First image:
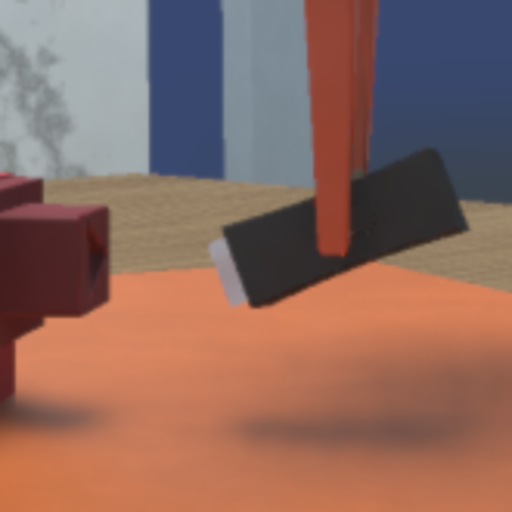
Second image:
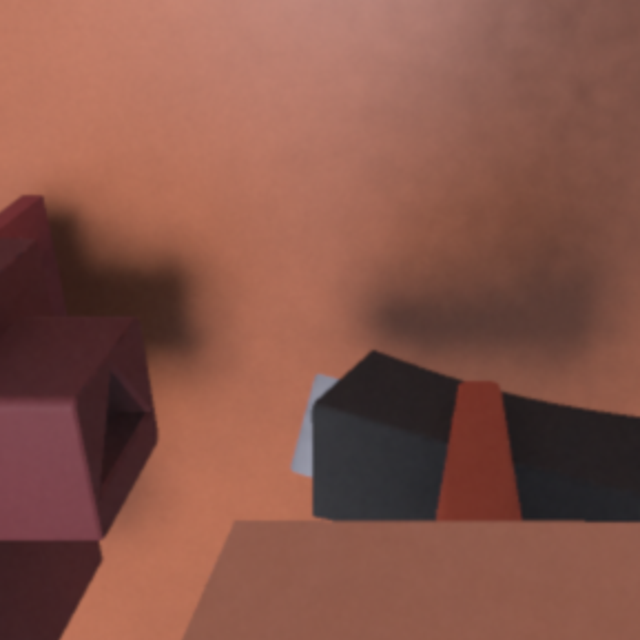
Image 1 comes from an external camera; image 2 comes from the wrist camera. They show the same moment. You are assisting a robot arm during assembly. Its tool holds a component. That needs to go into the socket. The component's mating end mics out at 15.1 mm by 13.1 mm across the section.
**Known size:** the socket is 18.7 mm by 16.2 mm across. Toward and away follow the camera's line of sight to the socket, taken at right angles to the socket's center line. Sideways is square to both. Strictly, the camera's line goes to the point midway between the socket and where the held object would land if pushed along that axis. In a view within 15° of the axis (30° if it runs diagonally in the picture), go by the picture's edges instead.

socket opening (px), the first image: (95, 260)
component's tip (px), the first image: (223, 275)
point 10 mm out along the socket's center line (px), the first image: (136, 261)
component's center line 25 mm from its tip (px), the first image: (323, 237)
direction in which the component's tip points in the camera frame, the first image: [-0.90, 0.39, 0.22]
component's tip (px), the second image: (315, 420)
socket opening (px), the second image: (122, 423)
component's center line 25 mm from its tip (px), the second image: (453, 460)
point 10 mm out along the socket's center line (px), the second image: (183, 423)
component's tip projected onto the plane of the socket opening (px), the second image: (130, 420)
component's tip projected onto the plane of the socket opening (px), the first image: (93, 272)
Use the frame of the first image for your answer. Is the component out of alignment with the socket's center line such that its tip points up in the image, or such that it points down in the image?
down
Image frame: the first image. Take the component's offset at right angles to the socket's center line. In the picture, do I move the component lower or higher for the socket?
Move it higher in the picture.
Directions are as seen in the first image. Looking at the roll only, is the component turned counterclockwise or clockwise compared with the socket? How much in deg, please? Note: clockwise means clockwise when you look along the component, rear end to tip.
7° clockwise
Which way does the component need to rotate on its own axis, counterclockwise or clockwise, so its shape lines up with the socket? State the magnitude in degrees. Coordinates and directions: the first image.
7° counterclockwise
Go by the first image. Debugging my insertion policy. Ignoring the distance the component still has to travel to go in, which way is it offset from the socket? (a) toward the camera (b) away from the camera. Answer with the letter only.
a
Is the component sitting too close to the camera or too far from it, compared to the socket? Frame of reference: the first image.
Too close
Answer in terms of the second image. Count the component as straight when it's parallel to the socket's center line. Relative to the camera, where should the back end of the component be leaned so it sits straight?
Away from the camera
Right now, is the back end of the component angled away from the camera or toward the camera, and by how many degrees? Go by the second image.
Toward the camera, 17 degrees
